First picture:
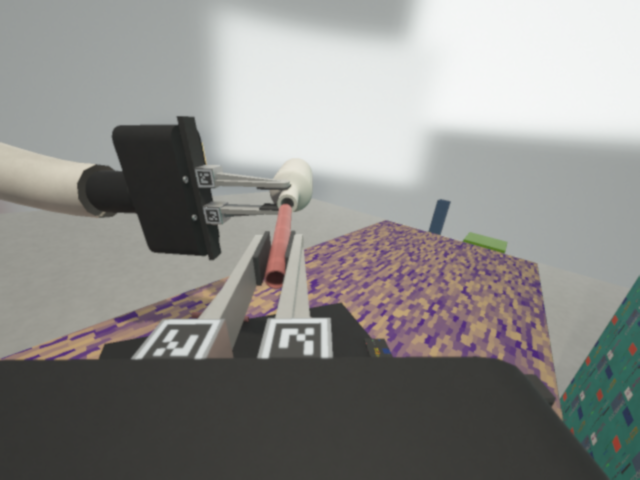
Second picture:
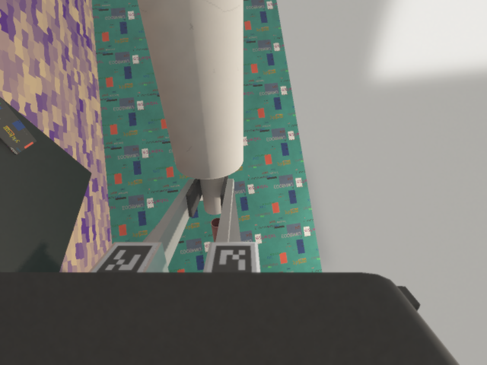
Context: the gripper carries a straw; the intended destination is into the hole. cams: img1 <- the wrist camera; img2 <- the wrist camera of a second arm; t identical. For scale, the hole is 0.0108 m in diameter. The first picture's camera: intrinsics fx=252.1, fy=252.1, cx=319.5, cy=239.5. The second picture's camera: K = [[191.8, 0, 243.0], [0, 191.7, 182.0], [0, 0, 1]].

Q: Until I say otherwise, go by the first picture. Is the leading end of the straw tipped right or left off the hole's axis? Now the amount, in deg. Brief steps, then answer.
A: Leading end at (285, 210)
50 mm back along its center line: (281, 238)
If it were straight, that would be at (277, 238)
The difference has a component of 4.4 px right
At about 1.76 px/mm, that's 4.4 / 1.76 = 2.5 mm
Its back end leans asin(2.5 / 50) = 3° that way, so its leading end points left
Final answer: 3° left
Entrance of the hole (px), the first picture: (287, 203)
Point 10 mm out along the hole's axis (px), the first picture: (286, 207)
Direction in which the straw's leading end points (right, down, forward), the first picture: [-0.08, -0.42, 0.90]
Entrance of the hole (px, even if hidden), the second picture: (215, 207)
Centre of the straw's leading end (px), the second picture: (217, 222)
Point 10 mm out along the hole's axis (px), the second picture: (216, 216)
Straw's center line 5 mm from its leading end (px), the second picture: (217, 226)
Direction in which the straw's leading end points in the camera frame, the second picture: [0.00, -0.79, -0.62]
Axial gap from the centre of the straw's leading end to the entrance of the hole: 16.2 mm
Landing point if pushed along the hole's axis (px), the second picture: (215, 206)
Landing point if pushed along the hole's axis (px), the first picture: (287, 204)
